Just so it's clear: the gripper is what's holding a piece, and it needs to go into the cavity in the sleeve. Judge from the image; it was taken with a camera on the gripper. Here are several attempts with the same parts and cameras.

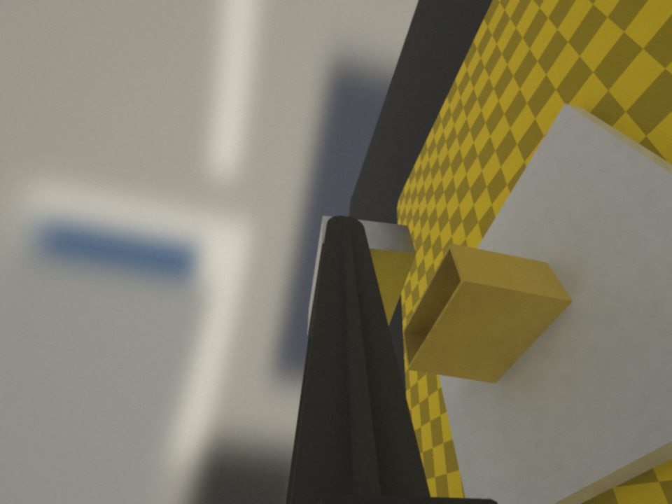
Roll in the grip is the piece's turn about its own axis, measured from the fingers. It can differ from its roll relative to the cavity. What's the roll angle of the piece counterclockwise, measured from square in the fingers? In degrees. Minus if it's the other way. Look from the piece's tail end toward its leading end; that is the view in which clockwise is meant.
0

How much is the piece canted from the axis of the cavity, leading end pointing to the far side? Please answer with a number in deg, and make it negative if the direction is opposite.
-1

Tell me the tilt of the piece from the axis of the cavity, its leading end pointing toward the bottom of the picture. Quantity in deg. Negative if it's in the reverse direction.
-5

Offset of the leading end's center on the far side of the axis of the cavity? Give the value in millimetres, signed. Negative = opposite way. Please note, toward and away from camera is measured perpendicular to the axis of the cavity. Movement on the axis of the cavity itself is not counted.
-3.5

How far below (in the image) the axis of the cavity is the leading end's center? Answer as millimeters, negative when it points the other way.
-7.3

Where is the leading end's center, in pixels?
(394, 288)

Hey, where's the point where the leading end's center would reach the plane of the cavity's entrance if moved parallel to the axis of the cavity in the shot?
(433, 295)

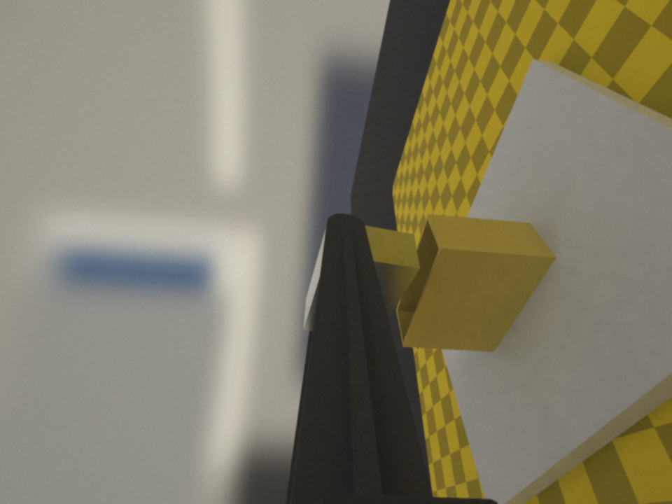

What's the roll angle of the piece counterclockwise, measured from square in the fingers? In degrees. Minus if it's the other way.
-9

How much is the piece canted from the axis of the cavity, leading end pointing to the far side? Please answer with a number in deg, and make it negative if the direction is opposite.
4

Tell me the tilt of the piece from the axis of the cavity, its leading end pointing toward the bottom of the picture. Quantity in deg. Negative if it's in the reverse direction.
4

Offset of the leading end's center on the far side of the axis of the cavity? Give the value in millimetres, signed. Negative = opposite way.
-1.2

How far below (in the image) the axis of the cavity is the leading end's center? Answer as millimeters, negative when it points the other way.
3.9

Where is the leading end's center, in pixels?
(392, 291)

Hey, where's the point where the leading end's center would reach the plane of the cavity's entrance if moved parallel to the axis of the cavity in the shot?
(415, 292)

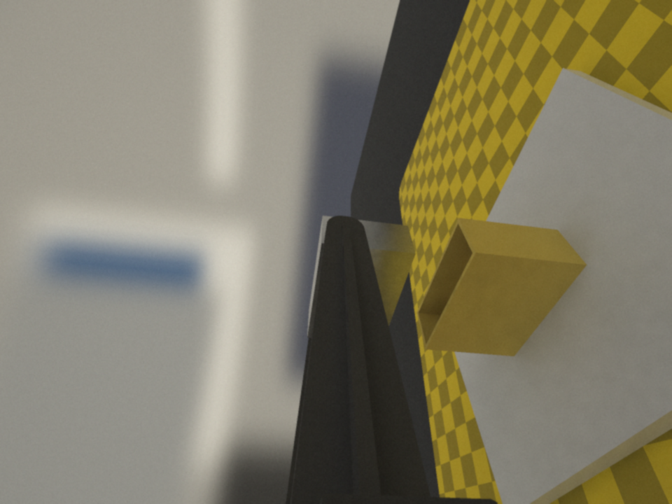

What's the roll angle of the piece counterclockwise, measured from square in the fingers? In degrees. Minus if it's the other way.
0

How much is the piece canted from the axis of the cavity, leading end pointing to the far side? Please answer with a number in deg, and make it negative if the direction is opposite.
-1

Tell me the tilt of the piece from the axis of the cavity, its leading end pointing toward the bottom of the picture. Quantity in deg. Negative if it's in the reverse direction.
0

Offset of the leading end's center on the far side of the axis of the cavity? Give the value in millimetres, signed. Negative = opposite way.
-2.1

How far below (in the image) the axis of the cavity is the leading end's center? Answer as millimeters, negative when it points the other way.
2.7

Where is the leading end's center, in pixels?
(394, 288)

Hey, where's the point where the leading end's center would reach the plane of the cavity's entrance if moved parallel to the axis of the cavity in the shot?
(442, 293)

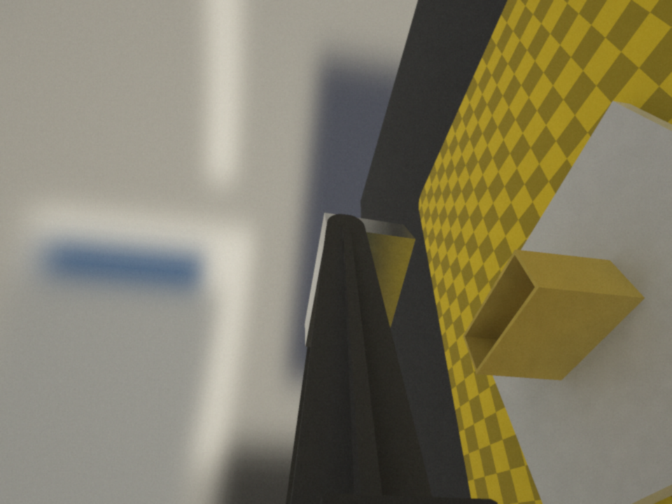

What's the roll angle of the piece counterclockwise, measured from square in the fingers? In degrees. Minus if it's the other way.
17

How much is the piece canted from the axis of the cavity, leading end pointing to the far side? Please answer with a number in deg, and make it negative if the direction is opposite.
3

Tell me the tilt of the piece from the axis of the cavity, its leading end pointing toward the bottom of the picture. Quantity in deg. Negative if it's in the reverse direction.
1

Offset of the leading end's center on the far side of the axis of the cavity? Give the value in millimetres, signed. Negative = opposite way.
-2.8

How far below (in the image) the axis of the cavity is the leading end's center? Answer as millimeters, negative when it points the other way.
-7.7

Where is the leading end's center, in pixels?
(393, 290)

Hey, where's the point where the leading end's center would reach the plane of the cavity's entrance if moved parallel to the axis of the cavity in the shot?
(498, 300)

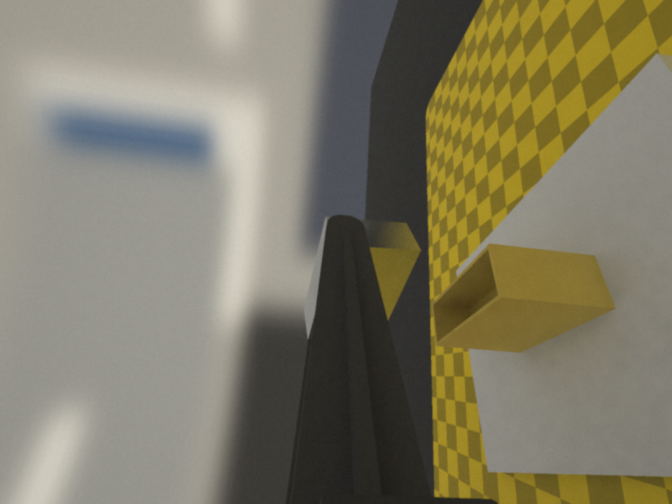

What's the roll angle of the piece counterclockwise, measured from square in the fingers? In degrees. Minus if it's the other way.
0

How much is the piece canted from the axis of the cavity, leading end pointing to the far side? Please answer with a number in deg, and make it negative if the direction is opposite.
9

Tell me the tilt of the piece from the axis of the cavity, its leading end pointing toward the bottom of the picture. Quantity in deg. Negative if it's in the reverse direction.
-4

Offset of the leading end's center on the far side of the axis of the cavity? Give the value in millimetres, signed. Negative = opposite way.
4.5

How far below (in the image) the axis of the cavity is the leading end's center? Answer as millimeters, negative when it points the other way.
-4.8

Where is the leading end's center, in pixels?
(392, 284)

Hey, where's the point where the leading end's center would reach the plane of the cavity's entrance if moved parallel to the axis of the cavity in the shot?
(456, 290)

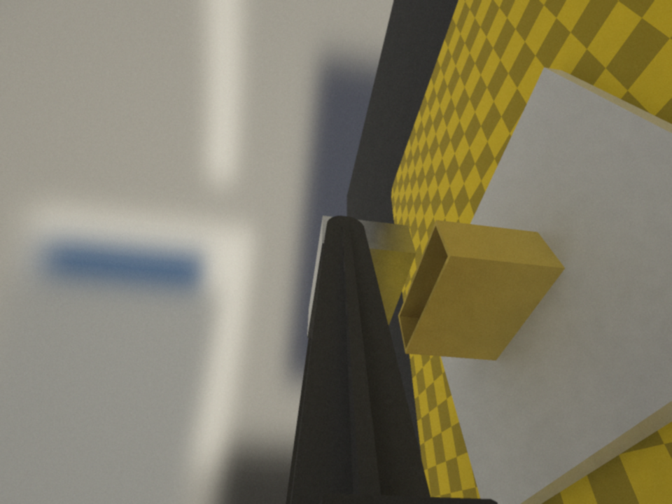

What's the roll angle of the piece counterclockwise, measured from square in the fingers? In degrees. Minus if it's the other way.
0

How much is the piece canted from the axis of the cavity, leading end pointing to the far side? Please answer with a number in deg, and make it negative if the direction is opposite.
0

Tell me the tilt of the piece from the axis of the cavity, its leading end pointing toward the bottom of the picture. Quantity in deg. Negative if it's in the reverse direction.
0

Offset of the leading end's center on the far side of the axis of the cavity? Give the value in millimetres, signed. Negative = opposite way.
0.0

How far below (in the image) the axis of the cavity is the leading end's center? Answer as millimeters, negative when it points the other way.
0.0

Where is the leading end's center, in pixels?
(394, 288)

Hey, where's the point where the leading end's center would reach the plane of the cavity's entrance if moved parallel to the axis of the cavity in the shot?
(419, 291)

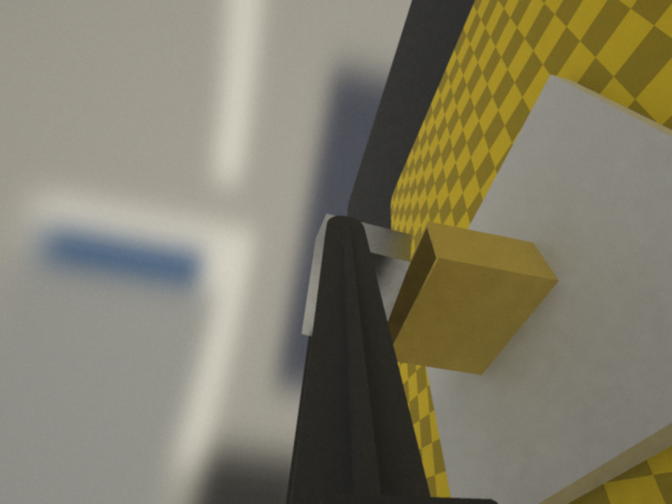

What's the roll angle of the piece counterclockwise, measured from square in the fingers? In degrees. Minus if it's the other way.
0

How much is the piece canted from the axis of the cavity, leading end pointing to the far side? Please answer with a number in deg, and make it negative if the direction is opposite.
-9

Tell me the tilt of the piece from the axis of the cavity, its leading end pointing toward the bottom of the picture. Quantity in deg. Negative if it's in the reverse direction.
4

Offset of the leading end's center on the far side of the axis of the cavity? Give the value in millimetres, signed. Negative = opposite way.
2.4

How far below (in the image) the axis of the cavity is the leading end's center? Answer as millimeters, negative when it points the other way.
2.4

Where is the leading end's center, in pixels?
(392, 298)

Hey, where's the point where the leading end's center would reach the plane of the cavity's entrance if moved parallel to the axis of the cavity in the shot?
(403, 300)
